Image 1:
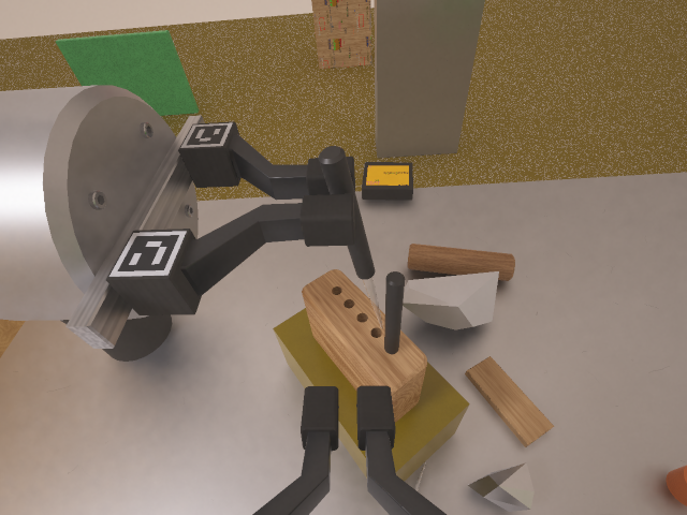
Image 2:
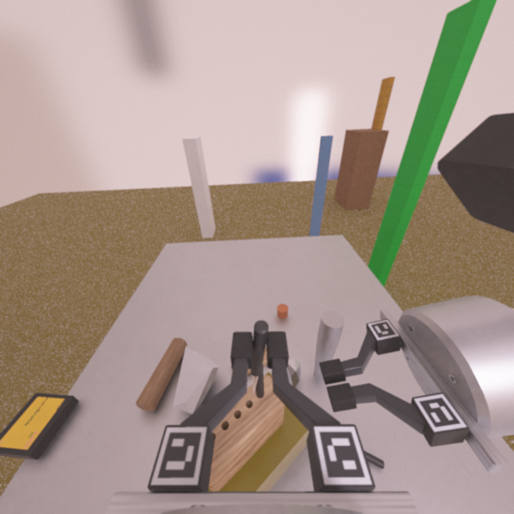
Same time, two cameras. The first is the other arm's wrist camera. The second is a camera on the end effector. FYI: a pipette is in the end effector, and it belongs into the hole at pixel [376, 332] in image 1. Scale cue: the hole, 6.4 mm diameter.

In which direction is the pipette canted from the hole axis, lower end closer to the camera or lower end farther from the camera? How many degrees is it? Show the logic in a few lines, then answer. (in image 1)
If it were straight, the pipette would be seen about 31° from end-on
It's seen about 26° from end-on
Its top leans 31 - 26 = 5° closer to the camera, so its lower end points farther from the camera
Answer: 5 degrees farther

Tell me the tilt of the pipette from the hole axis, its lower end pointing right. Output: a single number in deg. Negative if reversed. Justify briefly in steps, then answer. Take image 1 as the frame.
Lower end at [382, 328]
50 mm back along its center line: [366, 274]
If it were straight, that would be at [383, 265]
The difference has a component of 16.5 px left
At about 2.44 px/mm, that's 16.5 / 2.44 = 6.8 mm
Its top leans asin(6.8 / 50) = 8° that way, so its lower end points right
Answer: +8

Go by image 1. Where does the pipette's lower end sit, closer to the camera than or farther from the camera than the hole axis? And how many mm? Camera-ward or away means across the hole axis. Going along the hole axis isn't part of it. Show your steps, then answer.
Image 1: lower end at [382, 328], hole at [376, 332]
Image 2: lower end at [253, 394], hole at [249, 404]
Let g be the gap along the axis, d the offset away from image 1's camera, and s the offset to the right in image 1
s ≈ 3.1 mm
In image 1 it looks 2.4 mm out along the axis: 0.5 g + 0.87 d - 0.01 s = 2.4
In image 2 it looks 4.3 mm across the axis (right is positive): -0.98 d + 0.22 s = 4.3
Solving: g = 11.3 mm, d = -3.7 mm
Answer: 3.7 mm closer

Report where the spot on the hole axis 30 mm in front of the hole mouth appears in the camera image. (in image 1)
[376, 301]

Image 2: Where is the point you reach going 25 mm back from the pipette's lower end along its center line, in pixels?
[254, 384]

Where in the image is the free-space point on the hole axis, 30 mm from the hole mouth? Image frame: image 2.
[247, 387]

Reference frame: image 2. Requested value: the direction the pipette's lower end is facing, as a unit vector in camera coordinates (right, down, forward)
[-0.05, 0.75, 0.66]

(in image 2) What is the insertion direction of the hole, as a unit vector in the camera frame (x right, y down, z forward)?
[0.04, 0.83, 0.55]

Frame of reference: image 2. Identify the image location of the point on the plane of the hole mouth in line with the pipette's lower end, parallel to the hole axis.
[253, 400]

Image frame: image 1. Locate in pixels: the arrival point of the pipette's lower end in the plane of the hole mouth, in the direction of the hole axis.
[382, 338]

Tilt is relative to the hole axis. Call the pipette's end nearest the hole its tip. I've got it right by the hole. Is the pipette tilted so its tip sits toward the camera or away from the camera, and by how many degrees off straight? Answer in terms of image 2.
Tip away from the camera, 9°

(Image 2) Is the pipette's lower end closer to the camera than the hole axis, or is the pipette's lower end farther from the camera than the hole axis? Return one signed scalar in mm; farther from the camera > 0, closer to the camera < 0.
+2.3

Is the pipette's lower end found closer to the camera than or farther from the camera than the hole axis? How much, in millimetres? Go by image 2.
2.3 mm farther
